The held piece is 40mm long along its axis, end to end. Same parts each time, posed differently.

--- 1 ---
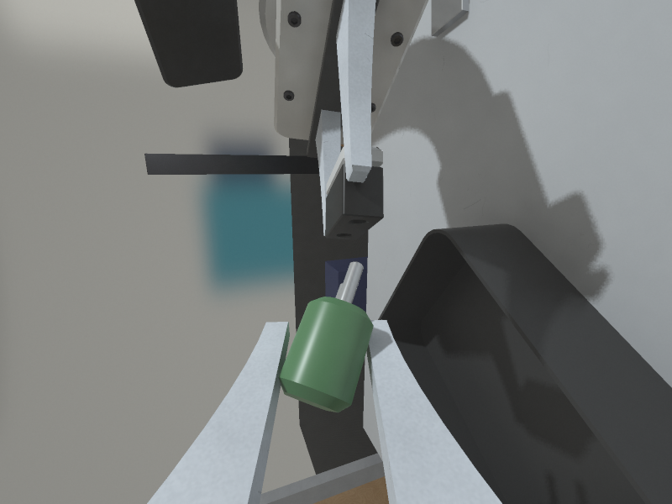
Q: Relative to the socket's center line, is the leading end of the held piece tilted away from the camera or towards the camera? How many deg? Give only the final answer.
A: away, 19.3 degrees
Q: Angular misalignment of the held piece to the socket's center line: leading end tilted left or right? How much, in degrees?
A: right, 16.9 degrees
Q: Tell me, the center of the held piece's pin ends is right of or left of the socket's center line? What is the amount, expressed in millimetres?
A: right, 0.4 mm
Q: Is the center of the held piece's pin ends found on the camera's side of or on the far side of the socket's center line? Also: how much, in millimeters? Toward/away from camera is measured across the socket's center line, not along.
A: camera's side, 1.9 mm
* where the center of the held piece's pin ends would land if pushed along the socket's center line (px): [351, 228]

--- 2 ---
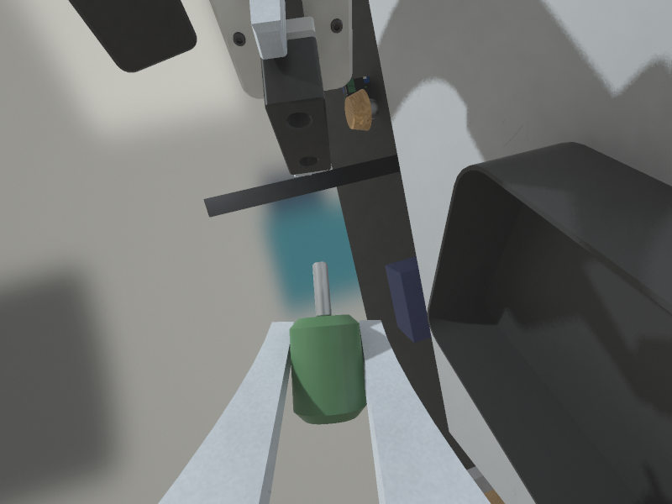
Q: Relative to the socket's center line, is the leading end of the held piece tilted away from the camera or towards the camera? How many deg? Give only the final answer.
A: towards, 0.1 degrees
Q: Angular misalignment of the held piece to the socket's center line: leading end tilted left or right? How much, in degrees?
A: right, 2.6 degrees
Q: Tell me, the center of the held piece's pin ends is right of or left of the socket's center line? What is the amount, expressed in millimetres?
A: right, 0.5 mm
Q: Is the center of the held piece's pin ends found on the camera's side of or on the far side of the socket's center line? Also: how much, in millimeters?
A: far side, 24.8 mm
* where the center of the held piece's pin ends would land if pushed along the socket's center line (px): [310, 185]

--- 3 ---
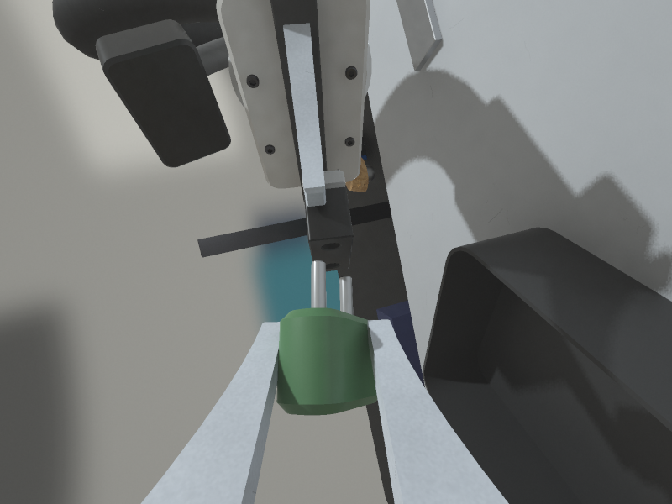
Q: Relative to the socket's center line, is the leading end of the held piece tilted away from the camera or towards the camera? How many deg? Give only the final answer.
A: away, 0.6 degrees
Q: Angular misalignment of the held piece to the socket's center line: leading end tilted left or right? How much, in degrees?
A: right, 5.7 degrees
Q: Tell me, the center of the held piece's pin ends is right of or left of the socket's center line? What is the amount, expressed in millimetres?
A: 0.0 mm
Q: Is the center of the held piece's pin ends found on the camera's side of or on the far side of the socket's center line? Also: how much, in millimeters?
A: far side, 0.2 mm
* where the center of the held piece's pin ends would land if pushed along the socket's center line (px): [331, 257]

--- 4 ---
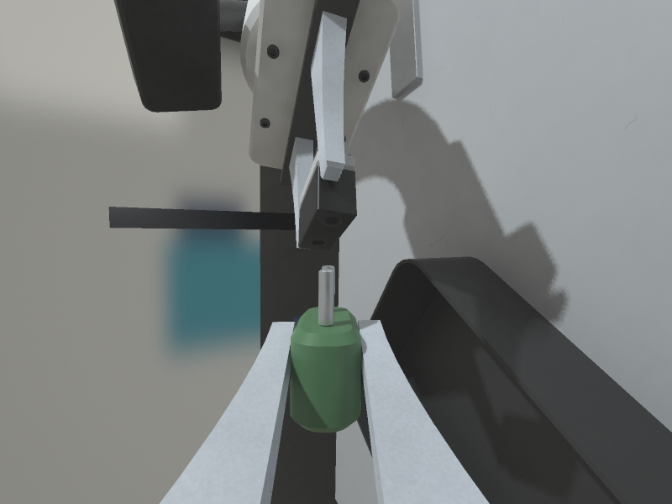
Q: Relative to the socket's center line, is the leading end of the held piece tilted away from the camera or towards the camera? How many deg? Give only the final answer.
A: towards, 21.6 degrees
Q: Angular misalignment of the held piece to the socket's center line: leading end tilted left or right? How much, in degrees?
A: right, 0.4 degrees
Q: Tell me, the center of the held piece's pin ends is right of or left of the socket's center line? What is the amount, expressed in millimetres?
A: right, 1.0 mm
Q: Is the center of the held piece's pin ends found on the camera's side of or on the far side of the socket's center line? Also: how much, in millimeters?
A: camera's side, 9.4 mm
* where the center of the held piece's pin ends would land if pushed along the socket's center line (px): [327, 221]

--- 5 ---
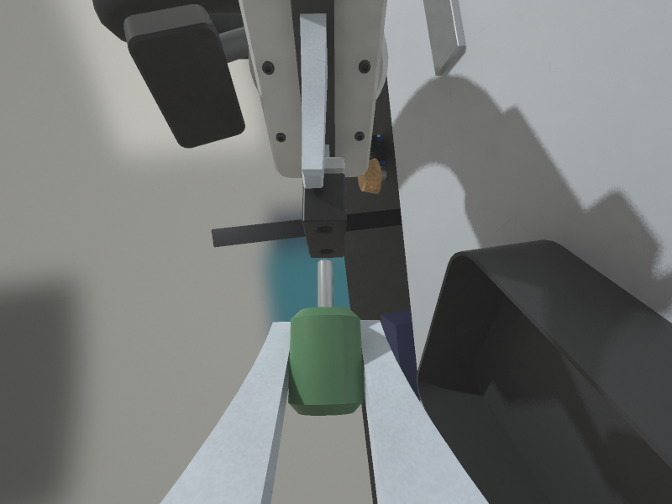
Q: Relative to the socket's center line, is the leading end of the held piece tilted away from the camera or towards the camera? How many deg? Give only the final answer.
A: 0.0 degrees
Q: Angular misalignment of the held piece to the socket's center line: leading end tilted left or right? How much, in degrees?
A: 0.0 degrees
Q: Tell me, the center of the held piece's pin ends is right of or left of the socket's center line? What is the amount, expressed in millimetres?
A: 0.0 mm
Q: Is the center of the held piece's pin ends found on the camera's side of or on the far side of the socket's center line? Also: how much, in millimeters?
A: 0.0 mm
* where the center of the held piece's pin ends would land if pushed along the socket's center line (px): [325, 242]

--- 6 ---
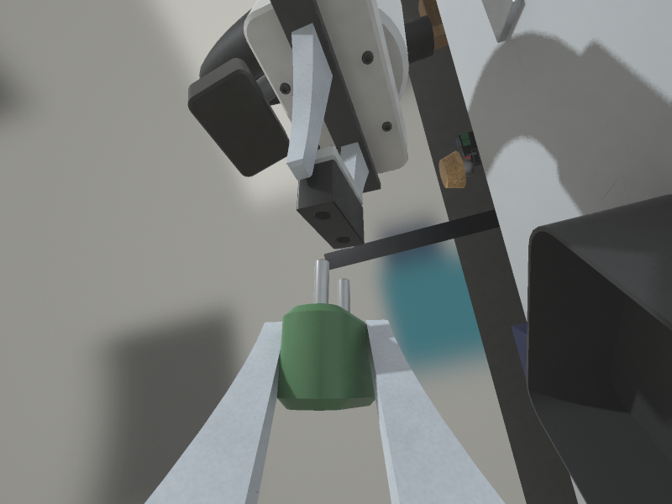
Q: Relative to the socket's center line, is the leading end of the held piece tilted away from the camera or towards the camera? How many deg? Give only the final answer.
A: away, 0.1 degrees
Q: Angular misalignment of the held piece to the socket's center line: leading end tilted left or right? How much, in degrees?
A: 0.0 degrees
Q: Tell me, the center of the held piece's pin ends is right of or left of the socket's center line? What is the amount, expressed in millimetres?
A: right, 0.1 mm
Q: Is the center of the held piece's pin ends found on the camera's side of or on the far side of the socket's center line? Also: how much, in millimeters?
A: far side, 0.2 mm
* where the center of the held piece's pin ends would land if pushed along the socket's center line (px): [334, 229]

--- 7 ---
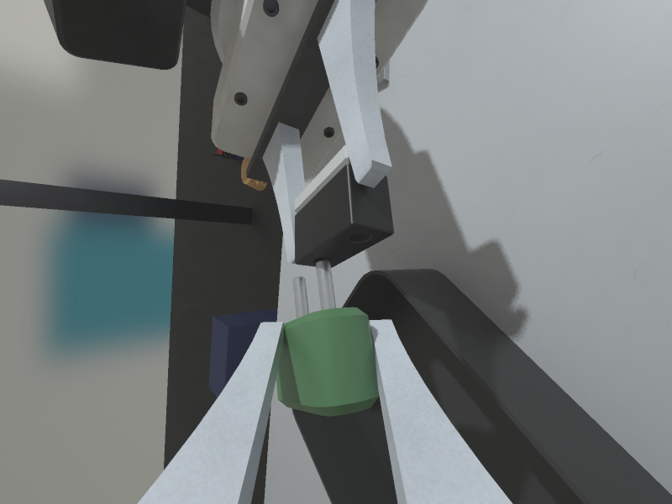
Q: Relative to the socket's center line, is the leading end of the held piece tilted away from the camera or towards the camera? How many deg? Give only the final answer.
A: towards, 2.2 degrees
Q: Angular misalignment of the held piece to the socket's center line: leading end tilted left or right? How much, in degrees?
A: left, 4.9 degrees
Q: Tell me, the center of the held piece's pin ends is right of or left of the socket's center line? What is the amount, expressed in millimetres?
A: left, 9.0 mm
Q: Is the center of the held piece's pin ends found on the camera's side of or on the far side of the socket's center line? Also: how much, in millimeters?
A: far side, 16.2 mm
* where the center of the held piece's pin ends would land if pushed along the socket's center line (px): [309, 269]
